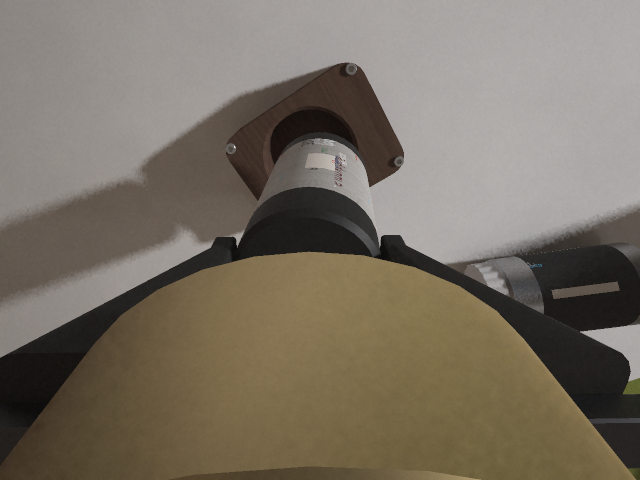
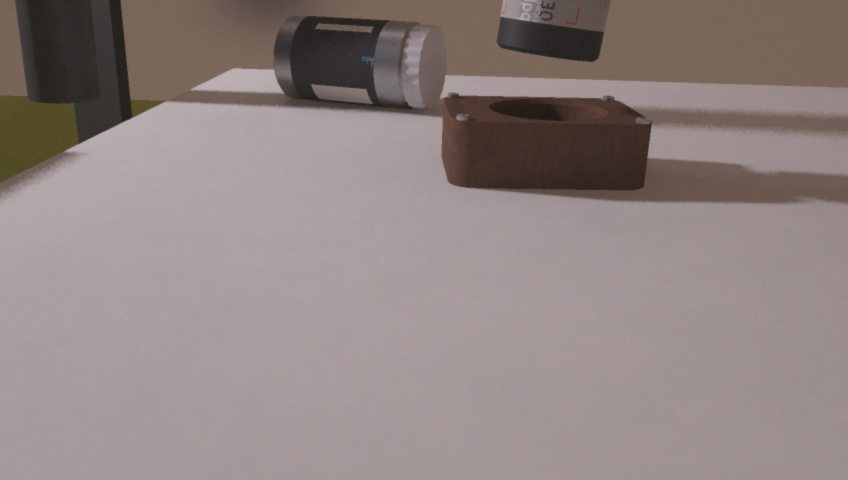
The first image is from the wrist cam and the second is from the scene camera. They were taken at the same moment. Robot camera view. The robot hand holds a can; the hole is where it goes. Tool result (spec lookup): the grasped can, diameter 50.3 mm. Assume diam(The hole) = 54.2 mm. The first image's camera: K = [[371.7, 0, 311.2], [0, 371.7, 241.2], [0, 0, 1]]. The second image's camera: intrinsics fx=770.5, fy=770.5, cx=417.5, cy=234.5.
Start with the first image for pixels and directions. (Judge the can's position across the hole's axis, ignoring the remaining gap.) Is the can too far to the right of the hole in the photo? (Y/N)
Y
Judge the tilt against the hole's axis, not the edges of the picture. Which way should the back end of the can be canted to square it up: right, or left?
It should be canted right.
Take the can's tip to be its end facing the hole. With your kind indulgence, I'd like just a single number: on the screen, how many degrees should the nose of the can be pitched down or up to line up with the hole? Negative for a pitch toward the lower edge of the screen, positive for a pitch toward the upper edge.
-5°
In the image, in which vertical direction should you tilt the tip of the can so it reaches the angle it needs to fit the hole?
Down
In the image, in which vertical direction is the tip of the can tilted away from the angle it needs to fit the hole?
Up
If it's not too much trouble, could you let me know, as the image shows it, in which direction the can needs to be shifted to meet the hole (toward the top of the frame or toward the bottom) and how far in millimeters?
Toward the top of the frame, 6 mm
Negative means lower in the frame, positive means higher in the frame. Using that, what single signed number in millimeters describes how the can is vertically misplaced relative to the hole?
-6 mm
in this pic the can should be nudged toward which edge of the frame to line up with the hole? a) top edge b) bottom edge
a
